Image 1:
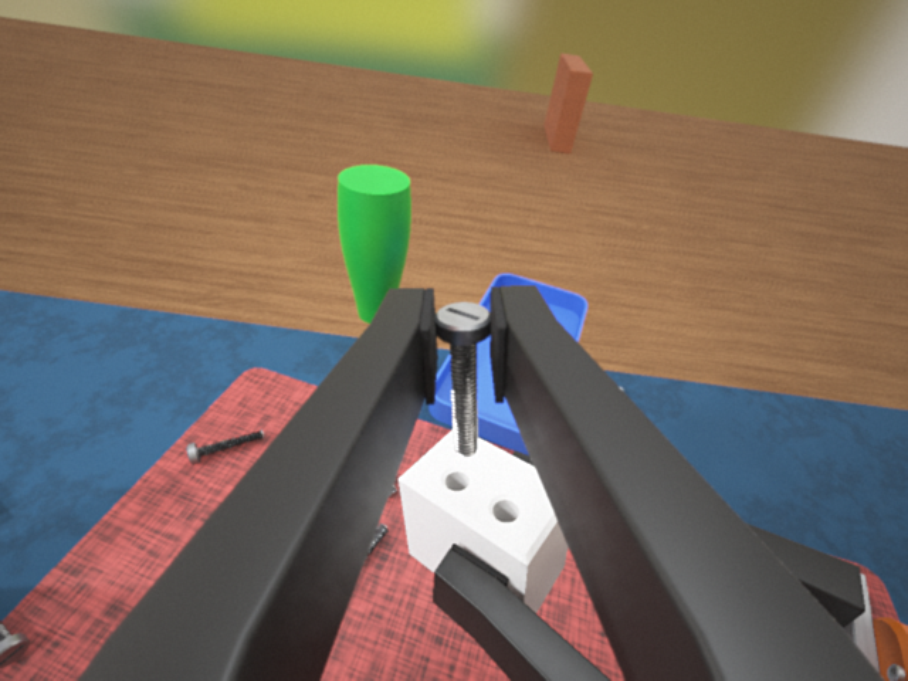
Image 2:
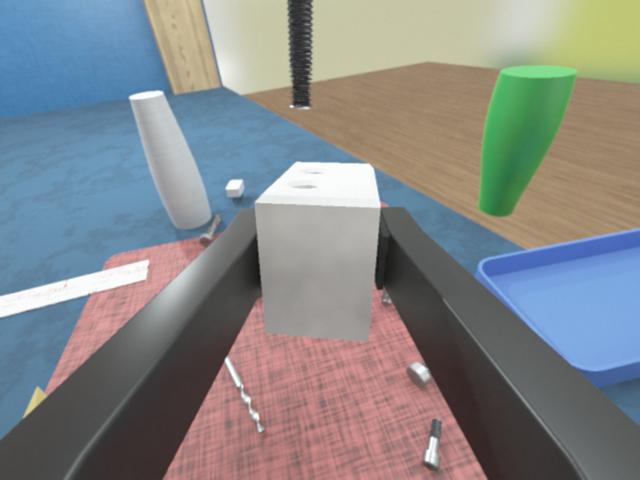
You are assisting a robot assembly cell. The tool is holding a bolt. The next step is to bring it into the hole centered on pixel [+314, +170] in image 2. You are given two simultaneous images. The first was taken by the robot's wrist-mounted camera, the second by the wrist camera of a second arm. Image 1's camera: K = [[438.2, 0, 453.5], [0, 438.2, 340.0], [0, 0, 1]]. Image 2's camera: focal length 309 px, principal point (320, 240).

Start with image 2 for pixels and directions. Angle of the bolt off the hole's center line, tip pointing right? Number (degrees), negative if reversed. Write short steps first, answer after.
Tip at (301, 108)
20 mm back along its center line: (300, 37)
If it were straight, that would be at (300, 37)
The difference has a component of 0.4 px right
At about 3.26 px/mm, that's 0.4 / 3.26 = 0.1 mm
Its rear end leans asin(0.1 / 20) = 0° that way
=> 0
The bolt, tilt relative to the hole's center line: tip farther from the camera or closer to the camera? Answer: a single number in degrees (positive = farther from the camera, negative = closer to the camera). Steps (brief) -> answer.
Tip at (301, 108)
20 mm back along its center line: (300, 37)
If it were straight, that would be at (300, 37)
The difference has a component of 0.0 px farther from the camera
At about 0.62 px/mm, that's 0.0 / 0.62 = 0.0 mm
Its rear end leans asin(0.0 / 20) = 0° that way
=> 0
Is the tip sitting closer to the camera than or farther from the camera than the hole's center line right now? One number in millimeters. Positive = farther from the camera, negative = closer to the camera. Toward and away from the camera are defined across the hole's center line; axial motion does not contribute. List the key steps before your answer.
Image 2: tip at (301, 108), hole at (314, 170)
Image 1: tip at (465, 449), hole at (457, 478)
Let g be the gap along the axis, d the offset away from image 2's camera, and s the offset to the right in image 2
s ≈ -4.4 mm
In image 2 it looks 20.3 mm out along the axis: 0.98 g + 0.2 d = 20.3
In image 1 it looks 3.3 mm across the axis (right is positive): -0.85 d + 0.52 s = 3.3
Solving: g = 22.1 mm, d = -6.6 mm
=> -6.6
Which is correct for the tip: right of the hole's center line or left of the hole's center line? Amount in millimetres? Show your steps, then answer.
Tip at (301, 108), hole at (314, 170)
Gap along the axis ≈ 22.1 mm
Pushed straight in, it lands at (302, 174)
Its miss has a component of 11.8 px left
Scale that way ≈ 2.69 px/mm
Offset = 11.8 / 2.69 = 4.4 mm
=> 4.4 mm left
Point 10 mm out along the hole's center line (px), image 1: (456, 459)
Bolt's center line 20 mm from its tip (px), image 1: (464, 401)
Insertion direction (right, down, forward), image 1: [0.03, 0.85, 0.53]
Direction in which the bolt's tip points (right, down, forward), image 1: [0.03, 0.85, 0.52]
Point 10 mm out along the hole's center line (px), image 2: (314, 143)
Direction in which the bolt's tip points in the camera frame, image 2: [-0.01, 0.91, 0.41]
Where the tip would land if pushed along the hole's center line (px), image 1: (467, 494)
